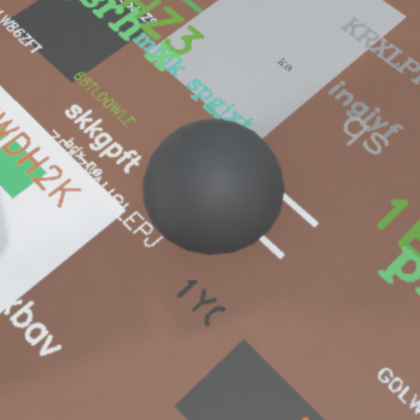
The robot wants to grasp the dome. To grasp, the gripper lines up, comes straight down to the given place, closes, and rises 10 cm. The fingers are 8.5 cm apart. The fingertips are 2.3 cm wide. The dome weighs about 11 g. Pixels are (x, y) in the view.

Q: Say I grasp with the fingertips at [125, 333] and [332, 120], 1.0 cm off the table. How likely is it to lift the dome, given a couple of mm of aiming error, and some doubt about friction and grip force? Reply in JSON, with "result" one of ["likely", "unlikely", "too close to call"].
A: {"result": "too close to call"}
